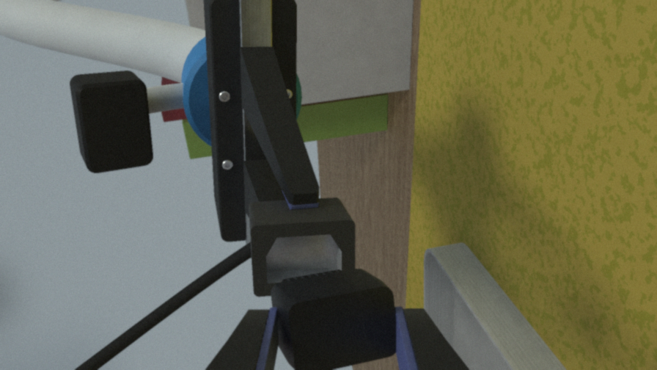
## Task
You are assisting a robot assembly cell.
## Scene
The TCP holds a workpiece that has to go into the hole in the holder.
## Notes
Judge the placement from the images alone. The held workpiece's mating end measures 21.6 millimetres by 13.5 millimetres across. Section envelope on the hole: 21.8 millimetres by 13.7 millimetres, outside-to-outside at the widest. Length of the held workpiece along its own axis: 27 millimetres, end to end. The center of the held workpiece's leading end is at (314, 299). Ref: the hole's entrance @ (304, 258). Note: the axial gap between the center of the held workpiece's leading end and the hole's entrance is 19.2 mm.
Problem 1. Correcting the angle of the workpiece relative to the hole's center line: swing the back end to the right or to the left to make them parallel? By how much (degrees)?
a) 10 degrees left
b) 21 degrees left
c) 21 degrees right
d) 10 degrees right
a
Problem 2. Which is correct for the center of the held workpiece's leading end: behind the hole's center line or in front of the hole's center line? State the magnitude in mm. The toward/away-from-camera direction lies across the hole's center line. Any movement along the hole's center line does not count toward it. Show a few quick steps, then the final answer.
Leading end at (314, 299), hole at (304, 258)
Gap along the axis ≈ 19.2 mm
Pushed straight in, it lands at (305, 270)
Its miss has a component of 11.8 px away from the viewer
Scale that way ≈ 3.21 px/mm
Offset = 11.8 / 3.21 = 3.7 mm
Answer: behind, 3.7 mm
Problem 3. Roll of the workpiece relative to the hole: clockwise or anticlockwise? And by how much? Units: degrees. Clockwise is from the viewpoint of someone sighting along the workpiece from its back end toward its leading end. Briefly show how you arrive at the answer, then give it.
Across its leading end, its midline runs from (273, 307) to (353, 292)
Matched to the hole, that would run from (272, 304) to (353, 294)
So it's rolled about 3° anticlockwise
Answer: anticlockwise, 3 degrees
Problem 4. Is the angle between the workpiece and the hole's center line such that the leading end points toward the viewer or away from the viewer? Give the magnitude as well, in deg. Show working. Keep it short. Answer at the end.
Leading end at (314, 299)
20 mm back along its center line: (336, 321)
If it were straight, that would be at (325, 338)
The difference has a component of 11.6 px toward the viewer
At about 3.96 px/mm, that's 11.6 / 3.96 = 2.9 mm
Its back end leans asin(2.9 / 20) = 8° that way, so its leading end points away from the viewer
Answer: away, 8 degrees
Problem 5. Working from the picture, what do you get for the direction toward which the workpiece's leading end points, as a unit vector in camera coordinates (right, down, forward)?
[-0.27, -0.06, 0.96]
